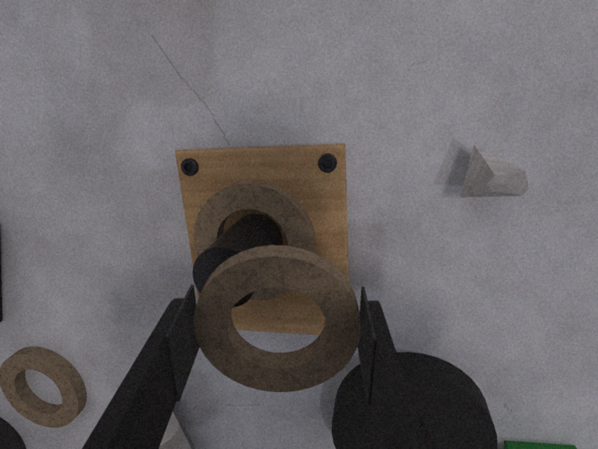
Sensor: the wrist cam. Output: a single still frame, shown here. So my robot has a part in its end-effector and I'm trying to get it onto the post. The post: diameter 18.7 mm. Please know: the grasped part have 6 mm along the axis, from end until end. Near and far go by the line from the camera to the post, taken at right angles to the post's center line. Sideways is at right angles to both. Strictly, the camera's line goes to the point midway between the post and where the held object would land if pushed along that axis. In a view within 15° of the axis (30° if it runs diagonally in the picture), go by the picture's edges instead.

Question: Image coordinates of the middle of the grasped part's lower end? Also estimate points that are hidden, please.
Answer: (278, 315)
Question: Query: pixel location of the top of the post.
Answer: (223, 278)
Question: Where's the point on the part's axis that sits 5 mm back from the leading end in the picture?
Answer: (277, 327)
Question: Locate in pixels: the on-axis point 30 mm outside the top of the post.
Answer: (170, 341)
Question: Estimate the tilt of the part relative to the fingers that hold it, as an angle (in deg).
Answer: 0
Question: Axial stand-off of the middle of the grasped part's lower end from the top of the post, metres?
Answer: 0.0042 m
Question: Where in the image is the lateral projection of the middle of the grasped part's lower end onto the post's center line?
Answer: (217, 285)
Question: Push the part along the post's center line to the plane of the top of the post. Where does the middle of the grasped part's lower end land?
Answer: (282, 307)
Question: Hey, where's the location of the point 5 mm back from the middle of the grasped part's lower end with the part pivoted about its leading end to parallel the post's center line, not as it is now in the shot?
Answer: (274, 325)
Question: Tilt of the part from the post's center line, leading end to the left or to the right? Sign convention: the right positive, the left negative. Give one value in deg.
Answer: -11
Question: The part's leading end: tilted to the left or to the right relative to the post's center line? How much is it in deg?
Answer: 11° left
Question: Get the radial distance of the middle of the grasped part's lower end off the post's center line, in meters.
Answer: 0.0183
